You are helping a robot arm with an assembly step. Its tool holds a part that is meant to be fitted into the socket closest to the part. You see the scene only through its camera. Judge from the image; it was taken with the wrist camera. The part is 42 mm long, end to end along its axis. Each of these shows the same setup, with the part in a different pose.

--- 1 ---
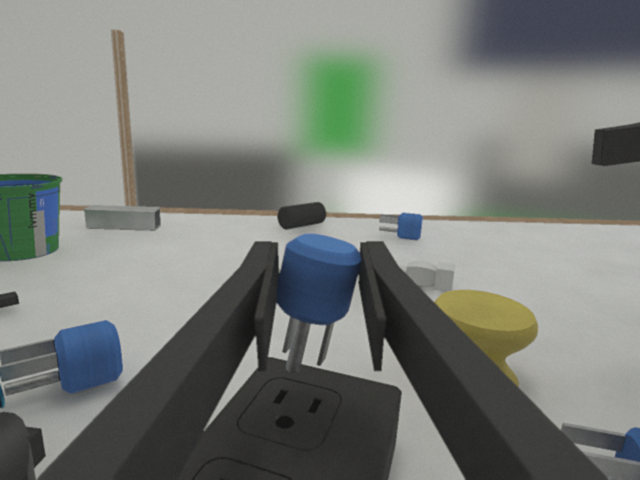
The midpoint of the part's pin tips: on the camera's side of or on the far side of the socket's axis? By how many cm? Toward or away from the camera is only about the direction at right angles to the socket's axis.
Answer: 0.48 cm to the far side

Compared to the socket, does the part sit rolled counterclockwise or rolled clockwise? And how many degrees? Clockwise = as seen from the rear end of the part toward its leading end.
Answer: 0.5° counterclockwise

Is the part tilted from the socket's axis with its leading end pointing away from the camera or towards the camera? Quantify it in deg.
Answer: 3.7° towards

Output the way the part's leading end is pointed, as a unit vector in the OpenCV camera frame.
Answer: [-0.22, 0.95, 0.21]

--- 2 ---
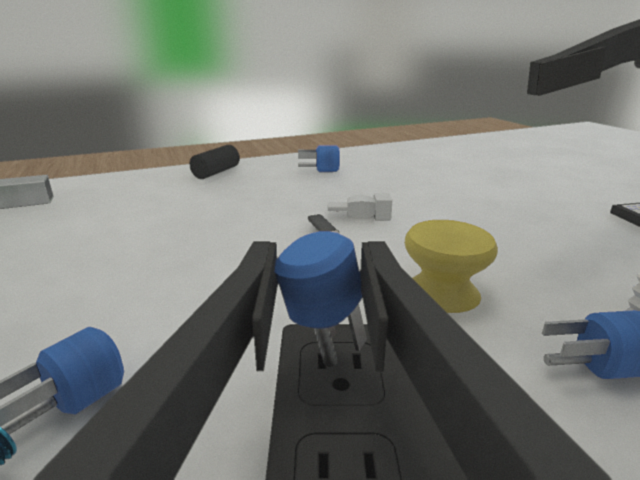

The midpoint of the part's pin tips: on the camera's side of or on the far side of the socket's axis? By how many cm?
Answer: 0.32 cm to the far side

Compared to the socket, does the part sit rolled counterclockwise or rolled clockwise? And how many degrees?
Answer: 31.5° clockwise

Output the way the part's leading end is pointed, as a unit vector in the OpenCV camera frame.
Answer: [0.22, 0.88, 0.41]

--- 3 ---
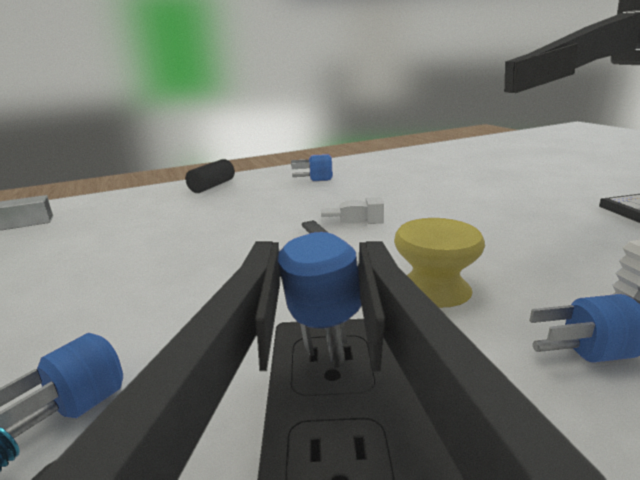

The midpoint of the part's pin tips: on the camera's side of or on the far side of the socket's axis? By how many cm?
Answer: 0.22 cm to the camera's side

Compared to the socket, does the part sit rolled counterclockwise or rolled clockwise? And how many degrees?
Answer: 19.9° counterclockwise

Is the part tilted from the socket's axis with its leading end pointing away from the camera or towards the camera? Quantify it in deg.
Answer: 0.3° away

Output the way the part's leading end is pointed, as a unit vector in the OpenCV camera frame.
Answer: [0.14, 0.90, 0.40]

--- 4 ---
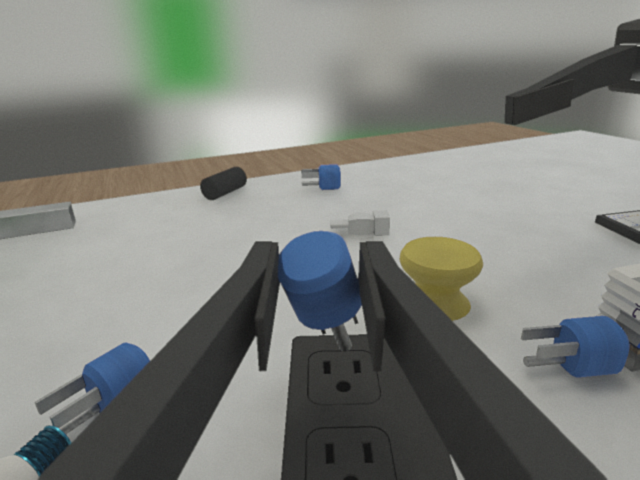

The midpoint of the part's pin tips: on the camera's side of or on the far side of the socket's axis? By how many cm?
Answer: 0.63 cm to the camera's side

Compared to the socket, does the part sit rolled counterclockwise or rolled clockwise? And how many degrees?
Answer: 7.7° counterclockwise

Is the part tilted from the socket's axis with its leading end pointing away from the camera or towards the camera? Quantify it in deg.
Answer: 16.8° away

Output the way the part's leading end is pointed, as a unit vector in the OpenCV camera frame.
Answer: [0.27, 0.73, 0.63]

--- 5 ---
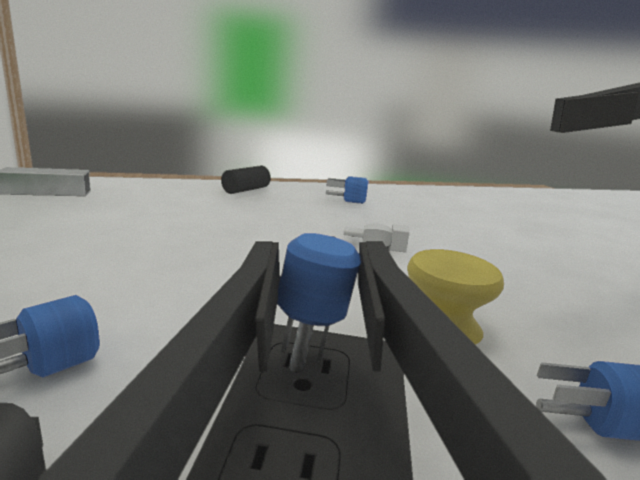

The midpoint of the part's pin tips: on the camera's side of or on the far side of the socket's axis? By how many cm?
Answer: 0.24 cm to the far side

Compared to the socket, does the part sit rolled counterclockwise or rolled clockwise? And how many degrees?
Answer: 1.4° clockwise

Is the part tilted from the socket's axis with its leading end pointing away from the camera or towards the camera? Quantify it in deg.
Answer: 5.3° towards

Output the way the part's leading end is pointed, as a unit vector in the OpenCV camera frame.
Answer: [-0.21, 0.94, 0.25]

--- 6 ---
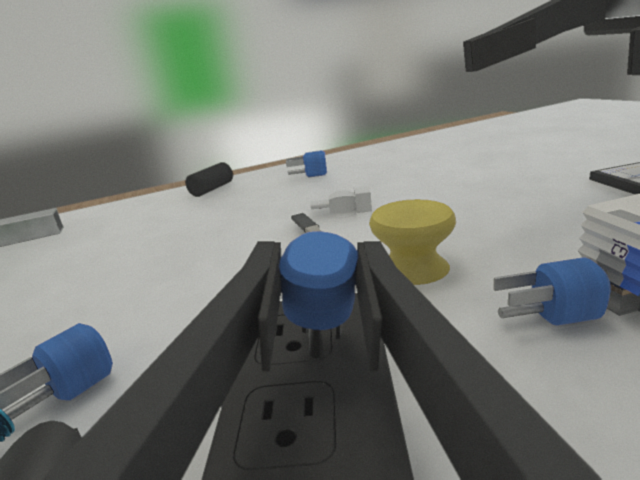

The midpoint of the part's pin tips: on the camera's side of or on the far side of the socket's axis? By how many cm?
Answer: 0.82 cm to the camera's side

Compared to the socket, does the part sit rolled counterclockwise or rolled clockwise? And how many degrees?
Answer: 13.7° clockwise

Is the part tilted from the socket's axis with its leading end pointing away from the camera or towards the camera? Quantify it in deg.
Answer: 14.2° away

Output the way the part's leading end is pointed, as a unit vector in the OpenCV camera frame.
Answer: [0.01, 0.80, 0.60]

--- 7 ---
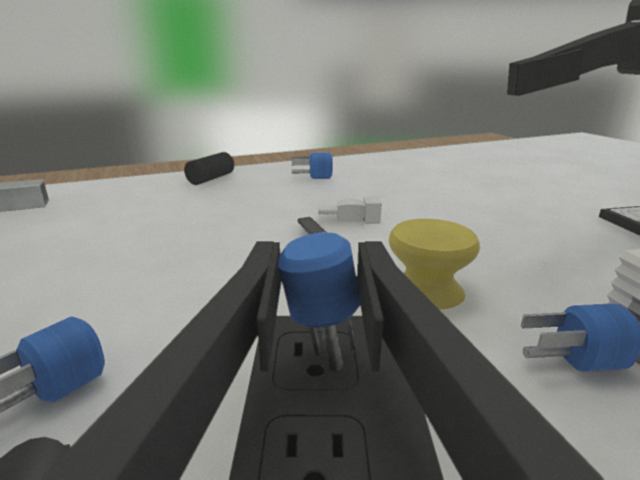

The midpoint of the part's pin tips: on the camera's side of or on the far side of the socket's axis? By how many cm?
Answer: 0.27 cm to the camera's side

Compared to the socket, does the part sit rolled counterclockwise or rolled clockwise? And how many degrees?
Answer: 0.3° counterclockwise

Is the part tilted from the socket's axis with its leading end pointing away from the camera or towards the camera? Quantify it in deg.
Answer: 3.4° towards

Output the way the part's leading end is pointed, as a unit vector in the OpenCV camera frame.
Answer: [0.19, 0.92, 0.34]

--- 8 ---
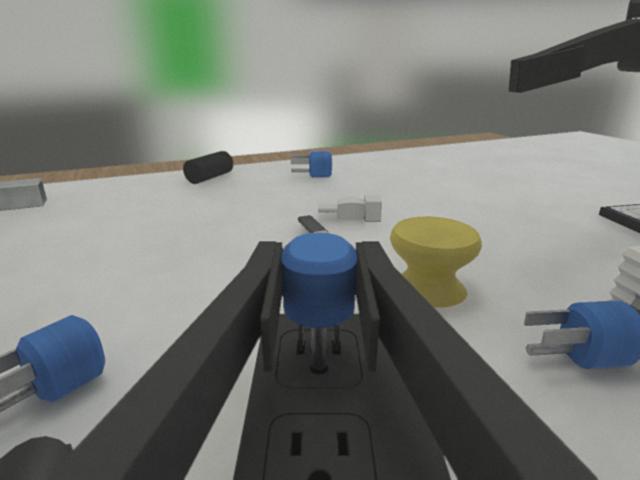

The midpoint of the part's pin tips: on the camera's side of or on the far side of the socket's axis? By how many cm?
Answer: 0.00 cm

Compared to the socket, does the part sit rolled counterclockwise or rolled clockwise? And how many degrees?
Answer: 0.0°

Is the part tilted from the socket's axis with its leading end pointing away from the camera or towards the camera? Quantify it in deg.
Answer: 0.0°

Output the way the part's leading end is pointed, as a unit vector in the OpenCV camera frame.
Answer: [0.00, 0.92, 0.40]
